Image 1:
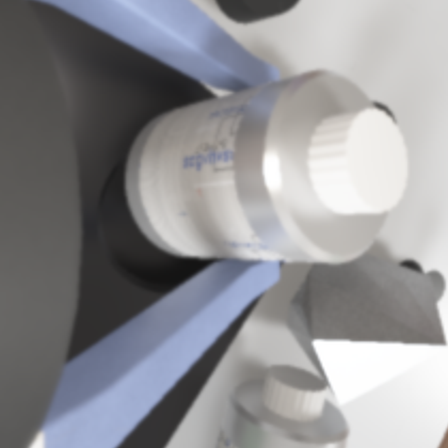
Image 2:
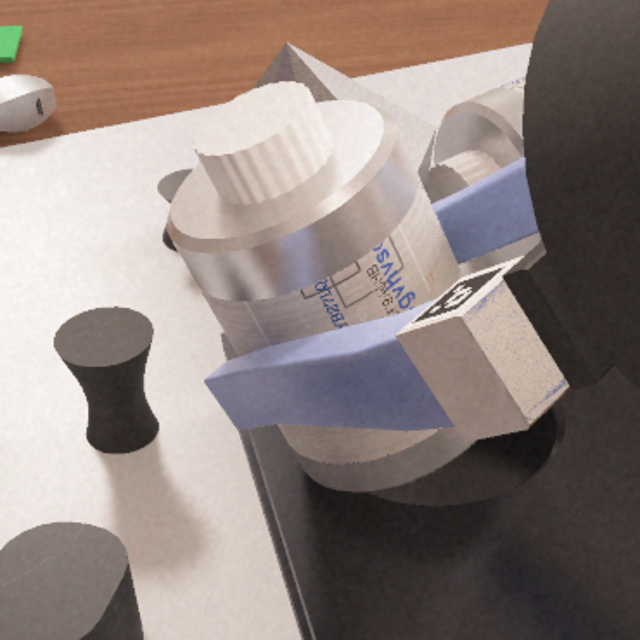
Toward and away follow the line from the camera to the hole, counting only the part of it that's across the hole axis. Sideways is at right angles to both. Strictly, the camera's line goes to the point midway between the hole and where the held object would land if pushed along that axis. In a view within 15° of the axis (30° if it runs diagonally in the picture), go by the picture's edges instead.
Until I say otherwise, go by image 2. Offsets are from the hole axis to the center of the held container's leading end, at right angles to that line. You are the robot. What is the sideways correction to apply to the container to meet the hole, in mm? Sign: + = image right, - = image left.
+8.1 mm
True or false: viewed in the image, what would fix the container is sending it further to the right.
True
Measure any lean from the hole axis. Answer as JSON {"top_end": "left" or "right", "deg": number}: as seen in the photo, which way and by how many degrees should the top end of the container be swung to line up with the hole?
{"top_end": "right", "deg": 20}
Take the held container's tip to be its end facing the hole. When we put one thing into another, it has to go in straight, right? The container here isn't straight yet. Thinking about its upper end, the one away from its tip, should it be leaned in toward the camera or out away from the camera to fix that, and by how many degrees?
In toward the camera, 3 degrees.
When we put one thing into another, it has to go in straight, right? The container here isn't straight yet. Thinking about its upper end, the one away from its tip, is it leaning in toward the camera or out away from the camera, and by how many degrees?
Out away from the camera, 3 degrees.
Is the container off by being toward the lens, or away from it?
Toward the lens, 10.3 mm.
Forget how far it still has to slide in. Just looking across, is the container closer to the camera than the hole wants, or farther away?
closer
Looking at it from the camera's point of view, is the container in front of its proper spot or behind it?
front
